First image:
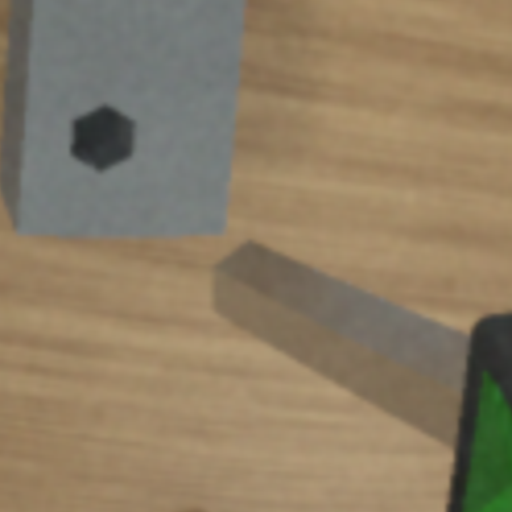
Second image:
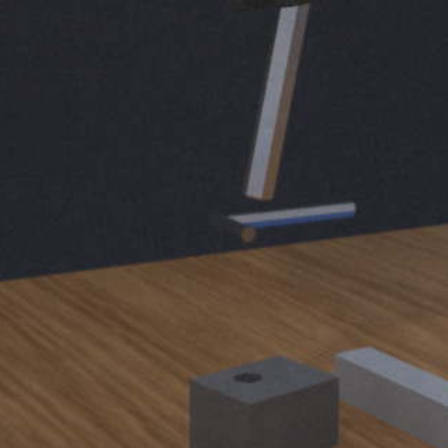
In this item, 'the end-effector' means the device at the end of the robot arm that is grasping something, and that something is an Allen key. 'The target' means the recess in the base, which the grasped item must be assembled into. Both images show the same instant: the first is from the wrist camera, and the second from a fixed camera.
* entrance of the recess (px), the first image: (103, 138)
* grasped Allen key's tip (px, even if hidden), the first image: (248, 282)
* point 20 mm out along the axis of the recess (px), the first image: (135, 182)
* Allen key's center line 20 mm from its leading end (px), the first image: (348, 333)
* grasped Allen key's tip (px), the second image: (257, 196)
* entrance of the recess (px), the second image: (247, 377)
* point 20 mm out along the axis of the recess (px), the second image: (248, 311)
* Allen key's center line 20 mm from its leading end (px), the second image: (270, 126)
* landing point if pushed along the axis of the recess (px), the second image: (255, 381)
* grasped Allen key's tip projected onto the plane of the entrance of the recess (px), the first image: (131, 138)
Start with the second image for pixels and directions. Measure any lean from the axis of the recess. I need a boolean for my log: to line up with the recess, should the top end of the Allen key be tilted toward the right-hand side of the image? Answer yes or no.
no
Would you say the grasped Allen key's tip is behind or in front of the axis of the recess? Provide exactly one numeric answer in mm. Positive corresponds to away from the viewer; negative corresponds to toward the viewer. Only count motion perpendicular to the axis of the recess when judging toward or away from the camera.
-2.7
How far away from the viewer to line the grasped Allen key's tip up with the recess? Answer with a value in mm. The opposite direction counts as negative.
2.7
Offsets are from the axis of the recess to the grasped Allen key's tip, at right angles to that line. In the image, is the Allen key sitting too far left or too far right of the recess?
Right
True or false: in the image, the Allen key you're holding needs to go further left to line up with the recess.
True
